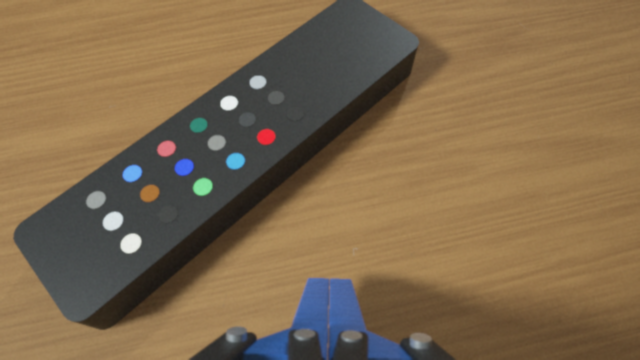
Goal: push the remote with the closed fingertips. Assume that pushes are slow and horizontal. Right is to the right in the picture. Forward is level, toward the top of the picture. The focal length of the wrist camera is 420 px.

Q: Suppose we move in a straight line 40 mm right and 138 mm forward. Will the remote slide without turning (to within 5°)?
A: No
